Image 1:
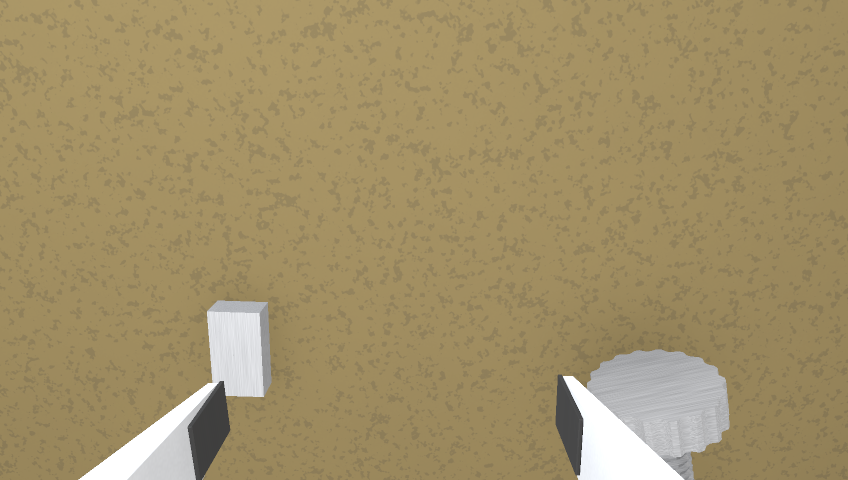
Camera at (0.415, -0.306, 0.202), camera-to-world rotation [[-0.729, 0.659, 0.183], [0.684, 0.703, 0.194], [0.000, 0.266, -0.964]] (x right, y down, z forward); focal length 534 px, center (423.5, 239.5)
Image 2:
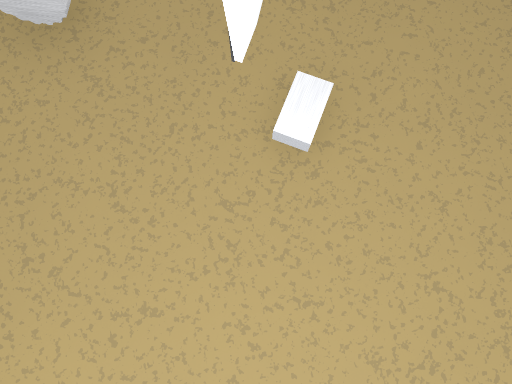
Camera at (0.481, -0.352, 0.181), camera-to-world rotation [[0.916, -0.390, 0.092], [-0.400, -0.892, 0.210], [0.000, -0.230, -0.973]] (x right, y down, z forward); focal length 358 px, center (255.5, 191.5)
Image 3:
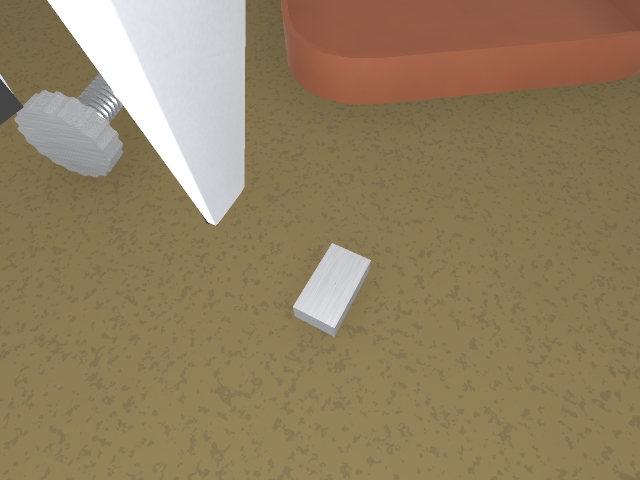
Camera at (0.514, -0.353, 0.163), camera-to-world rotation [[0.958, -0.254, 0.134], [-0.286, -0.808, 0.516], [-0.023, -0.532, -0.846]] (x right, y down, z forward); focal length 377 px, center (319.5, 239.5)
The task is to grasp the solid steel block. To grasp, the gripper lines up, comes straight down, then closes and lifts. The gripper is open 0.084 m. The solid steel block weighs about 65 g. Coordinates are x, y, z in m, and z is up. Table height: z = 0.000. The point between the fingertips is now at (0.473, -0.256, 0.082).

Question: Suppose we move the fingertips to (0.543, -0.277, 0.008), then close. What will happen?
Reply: It's held firmly, and lifts cleanly.

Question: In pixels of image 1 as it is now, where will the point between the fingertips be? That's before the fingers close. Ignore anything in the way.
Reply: (241, 370)

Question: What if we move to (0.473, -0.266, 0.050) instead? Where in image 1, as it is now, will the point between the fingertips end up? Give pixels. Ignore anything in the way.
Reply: (375, 323)
